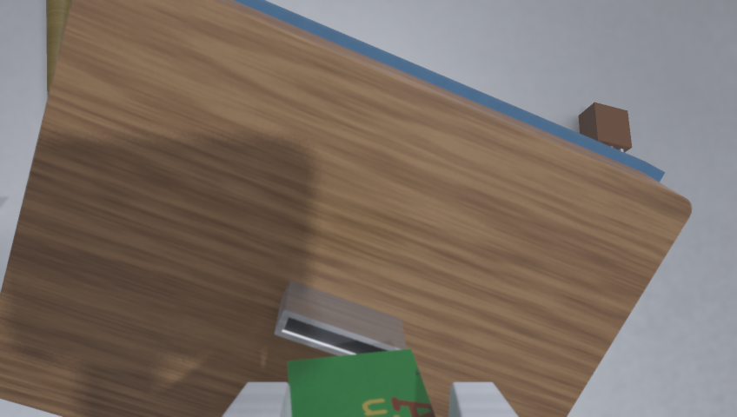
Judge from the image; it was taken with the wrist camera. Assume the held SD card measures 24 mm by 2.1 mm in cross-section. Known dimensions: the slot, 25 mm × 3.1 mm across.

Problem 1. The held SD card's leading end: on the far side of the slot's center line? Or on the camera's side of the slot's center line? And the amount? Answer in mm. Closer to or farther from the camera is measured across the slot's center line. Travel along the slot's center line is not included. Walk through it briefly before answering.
Leading end at [350, 358], slot at [341, 343]
Gap along the axis ≈ 11.5 mm
Pushed straight in, it lands at [349, 327]
Its miss has a component of 15.5 px towards the camera
Scale that way ≈ 4.12 px/mm
Offset = 15.5 / 4.12 = 3.8 mm
Answer: 3.8 mm to the camera's side
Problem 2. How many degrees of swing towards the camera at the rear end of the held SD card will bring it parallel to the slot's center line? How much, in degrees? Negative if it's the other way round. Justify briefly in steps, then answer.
If it were straight, the held SD card would be seen about 33° from end-on
It's seen about 40° from end-on
Its rear end leans 40 - 33 = 7° away from the camera, so its leading end points towards the camera
Answer: 7
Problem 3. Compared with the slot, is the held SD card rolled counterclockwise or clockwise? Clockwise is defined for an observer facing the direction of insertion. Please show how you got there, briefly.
Across its leading end, its midline runs from [287, 364] to [410, 352]
Matched to the slot, that would run from [291, 344] to [405, 371]
So it's rolled about 23° counterclockwise
Answer: Counterclockwise
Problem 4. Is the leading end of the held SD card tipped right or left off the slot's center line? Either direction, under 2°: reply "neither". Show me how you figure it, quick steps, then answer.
Leading end at [350, 358]
10 mm back along its center line: [357, 394]
If it were straight, that would be at [350, 390]
The difference has a component of 7.1 px right
At about 5.63 px/mm, that's 7.1 / 5.63 = 1.3 mm
Its rear end leans asin(1.3 / 10) = 7° that way, so its leading end points left
Answer: Left
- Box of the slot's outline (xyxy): [283, 318, 398, 366]
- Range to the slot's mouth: 13.2 cm
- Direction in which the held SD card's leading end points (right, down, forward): [-0.16, -0.42, 0.89]
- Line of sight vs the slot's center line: 32°
